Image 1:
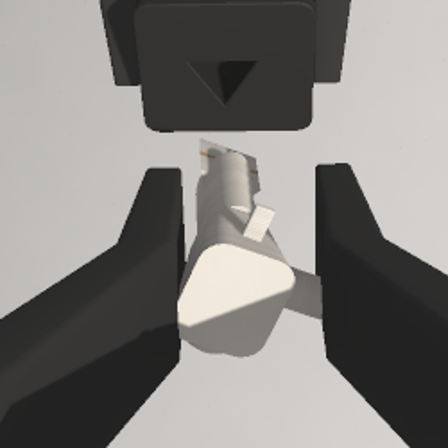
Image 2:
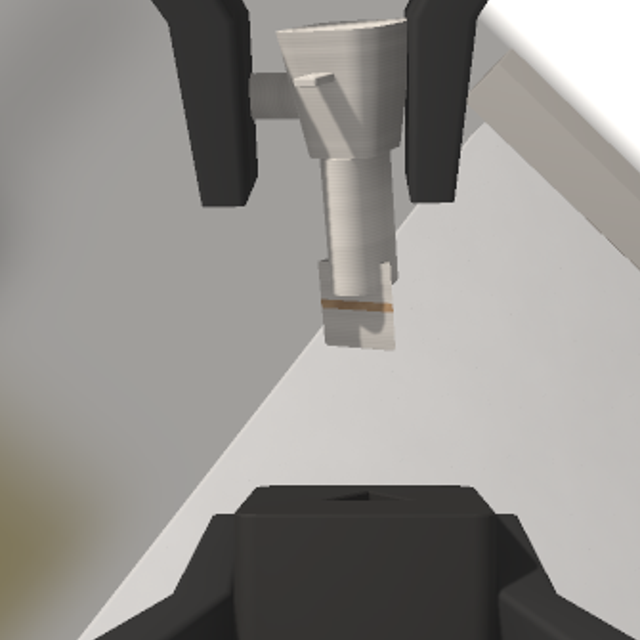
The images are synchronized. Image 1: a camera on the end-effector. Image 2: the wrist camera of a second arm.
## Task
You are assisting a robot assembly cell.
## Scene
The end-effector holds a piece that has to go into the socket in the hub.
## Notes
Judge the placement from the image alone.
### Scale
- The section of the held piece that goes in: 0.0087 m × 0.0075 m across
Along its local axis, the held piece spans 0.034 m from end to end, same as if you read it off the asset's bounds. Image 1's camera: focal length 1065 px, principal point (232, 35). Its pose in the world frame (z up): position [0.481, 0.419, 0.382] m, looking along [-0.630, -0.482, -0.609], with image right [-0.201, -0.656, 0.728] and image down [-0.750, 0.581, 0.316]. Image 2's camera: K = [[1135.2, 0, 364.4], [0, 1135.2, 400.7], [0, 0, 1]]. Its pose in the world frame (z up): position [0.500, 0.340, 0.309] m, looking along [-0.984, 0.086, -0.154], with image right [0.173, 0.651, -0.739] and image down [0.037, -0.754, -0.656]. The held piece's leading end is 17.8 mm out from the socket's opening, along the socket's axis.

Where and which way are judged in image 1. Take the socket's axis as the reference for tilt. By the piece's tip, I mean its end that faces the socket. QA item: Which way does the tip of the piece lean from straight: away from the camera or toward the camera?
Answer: The tip leans 20° away from the camera.
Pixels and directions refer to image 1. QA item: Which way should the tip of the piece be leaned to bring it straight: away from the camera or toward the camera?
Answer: The tip should be leaned 20° toward the camera.
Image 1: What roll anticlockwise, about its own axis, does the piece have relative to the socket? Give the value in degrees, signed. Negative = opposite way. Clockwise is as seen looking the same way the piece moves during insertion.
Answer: -25
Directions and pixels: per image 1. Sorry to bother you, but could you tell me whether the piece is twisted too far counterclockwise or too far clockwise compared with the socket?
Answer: Clockwise
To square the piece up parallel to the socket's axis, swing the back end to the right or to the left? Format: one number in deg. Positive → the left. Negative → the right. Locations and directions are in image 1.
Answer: 3
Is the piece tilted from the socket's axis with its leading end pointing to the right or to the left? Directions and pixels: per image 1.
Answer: left
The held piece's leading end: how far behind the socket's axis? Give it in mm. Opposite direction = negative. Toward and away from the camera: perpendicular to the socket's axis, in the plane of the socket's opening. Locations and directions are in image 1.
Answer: 0.1
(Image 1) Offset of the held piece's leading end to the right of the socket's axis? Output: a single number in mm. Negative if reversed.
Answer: 0.0
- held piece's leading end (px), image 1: (220, 161)
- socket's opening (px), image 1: (223, 77)
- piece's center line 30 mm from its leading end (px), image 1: (230, 279)
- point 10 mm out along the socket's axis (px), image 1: (221, 122)
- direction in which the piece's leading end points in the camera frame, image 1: [-0.05, -0.35, 0.93]
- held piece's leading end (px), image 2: (369, 341)
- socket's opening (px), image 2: (369, 497)
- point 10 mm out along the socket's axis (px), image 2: (369, 410)
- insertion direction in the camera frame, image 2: [0.00, 1.00, 0.04]
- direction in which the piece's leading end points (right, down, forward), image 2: [0.07, 0.93, 0.37]
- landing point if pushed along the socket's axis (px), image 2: (369, 497)
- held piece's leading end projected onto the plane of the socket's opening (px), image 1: (223, 77)
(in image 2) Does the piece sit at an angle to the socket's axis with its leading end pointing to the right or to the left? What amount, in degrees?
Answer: right, 4 deg
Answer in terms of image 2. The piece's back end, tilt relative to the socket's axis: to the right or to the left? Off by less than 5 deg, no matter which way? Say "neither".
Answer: neither
